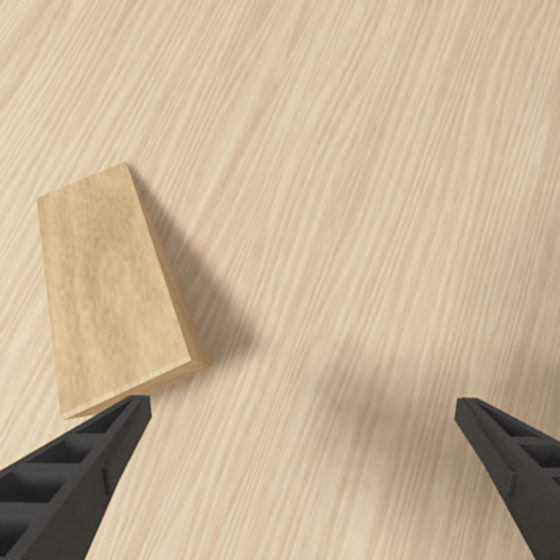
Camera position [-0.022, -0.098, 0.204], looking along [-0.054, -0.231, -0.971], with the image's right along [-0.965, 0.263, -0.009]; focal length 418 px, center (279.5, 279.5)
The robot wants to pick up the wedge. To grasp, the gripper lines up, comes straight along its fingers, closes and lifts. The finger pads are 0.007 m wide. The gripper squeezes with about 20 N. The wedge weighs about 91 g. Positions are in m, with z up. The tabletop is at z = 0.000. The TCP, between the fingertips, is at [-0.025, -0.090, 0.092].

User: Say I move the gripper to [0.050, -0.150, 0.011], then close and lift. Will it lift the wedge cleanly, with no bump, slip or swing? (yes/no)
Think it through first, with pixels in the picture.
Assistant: Open fingertips: [23, 311] and [189, 312]
Their height above the table: 0.011 m
Way in: a finger hits the wedge at [169, 364].
Answer: no
